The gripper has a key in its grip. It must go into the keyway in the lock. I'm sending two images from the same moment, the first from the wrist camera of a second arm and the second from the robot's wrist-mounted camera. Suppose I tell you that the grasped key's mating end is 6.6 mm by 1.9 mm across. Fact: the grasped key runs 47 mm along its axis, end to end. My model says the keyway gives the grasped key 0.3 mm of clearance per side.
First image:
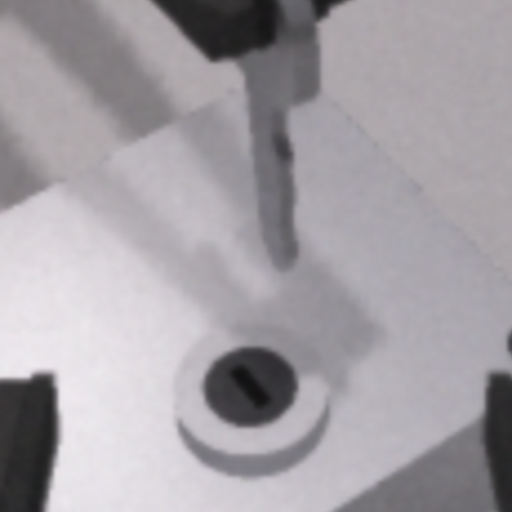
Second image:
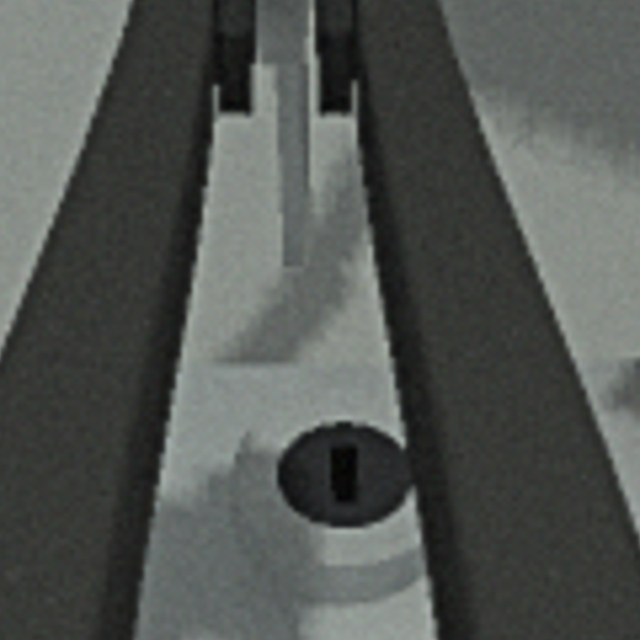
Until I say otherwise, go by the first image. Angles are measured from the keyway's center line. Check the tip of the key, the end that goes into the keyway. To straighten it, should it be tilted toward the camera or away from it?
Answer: Away from it
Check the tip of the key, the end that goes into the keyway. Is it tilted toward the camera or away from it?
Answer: Toward the camera
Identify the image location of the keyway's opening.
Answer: (250, 386)
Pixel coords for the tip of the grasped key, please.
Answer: (283, 265)
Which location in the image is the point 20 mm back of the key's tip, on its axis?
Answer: (272, 141)
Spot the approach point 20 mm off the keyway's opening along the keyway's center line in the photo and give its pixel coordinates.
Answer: (242, 299)
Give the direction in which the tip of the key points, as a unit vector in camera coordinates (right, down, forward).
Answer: [0.07, 0.64, 0.77]
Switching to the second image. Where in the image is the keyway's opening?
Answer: (345, 474)
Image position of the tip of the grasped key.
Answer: (298, 257)
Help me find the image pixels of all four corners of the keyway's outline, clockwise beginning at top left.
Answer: (331, 444), (357, 444), (359, 505), (332, 505)
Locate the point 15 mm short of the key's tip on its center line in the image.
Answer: (294, 138)
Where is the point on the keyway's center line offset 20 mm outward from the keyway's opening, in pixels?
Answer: (349, 333)
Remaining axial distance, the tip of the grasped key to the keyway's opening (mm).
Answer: 26.5 mm
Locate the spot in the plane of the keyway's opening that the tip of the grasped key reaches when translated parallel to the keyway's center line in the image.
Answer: (297, 450)
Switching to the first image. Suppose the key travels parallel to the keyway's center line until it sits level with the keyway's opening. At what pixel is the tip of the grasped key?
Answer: (289, 385)
